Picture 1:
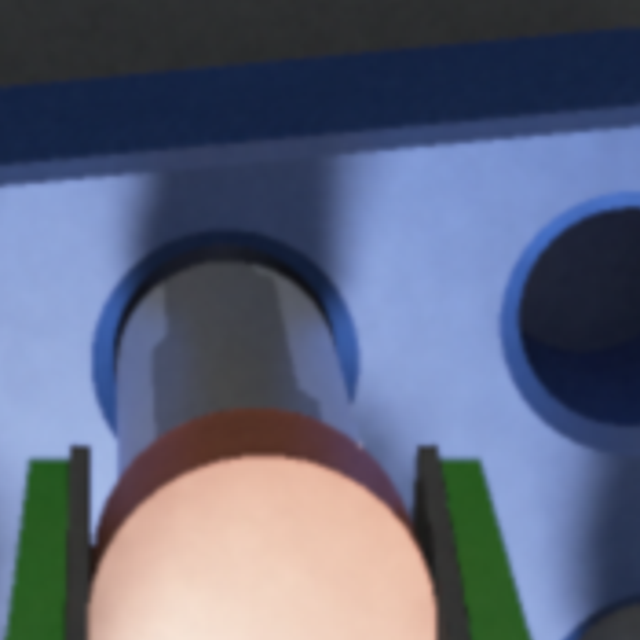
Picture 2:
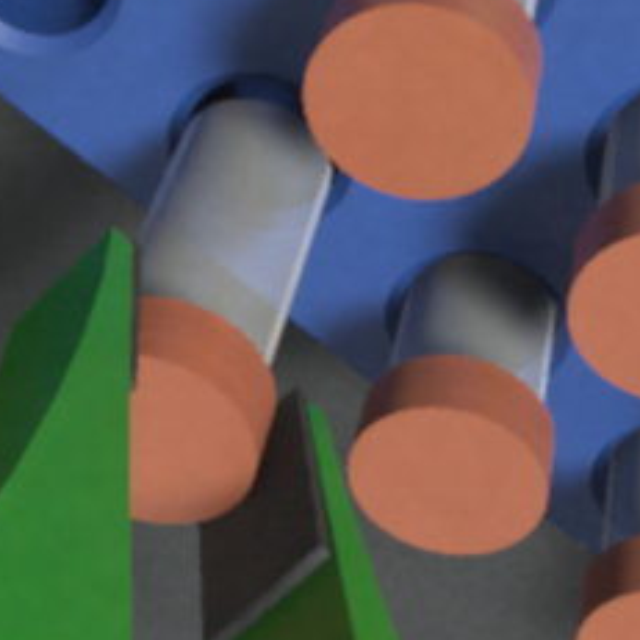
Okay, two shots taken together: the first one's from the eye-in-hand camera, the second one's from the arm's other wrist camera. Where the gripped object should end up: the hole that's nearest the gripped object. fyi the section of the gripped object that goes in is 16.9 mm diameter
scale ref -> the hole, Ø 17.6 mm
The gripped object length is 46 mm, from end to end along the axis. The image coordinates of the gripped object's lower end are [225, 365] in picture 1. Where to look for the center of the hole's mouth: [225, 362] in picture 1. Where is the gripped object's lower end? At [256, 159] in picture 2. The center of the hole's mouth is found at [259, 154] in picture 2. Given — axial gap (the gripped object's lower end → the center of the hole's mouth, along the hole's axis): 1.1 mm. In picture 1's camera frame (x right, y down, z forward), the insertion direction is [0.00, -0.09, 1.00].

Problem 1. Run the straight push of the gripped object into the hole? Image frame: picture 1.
Yes. It's lined up and straight, so push it straight in.
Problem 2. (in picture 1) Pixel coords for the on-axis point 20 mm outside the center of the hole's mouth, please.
[238, 457]
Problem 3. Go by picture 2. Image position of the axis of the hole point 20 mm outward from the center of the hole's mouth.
[216, 262]
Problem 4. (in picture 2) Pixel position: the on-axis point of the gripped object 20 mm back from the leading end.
[213, 269]
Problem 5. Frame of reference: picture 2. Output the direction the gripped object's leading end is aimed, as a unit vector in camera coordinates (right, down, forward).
[0.26, -0.56, 0.78]
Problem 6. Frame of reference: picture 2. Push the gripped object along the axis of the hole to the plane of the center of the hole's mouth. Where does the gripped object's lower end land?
[258, 154]
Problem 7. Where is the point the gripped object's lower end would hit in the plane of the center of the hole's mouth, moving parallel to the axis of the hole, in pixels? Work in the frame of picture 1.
[225, 360]
